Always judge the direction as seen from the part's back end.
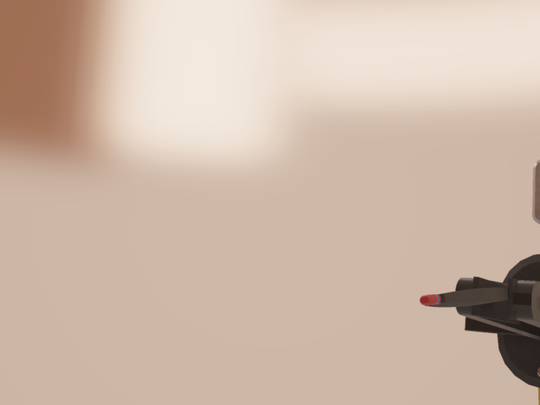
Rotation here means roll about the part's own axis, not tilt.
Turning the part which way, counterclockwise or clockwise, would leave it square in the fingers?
counterclockwise
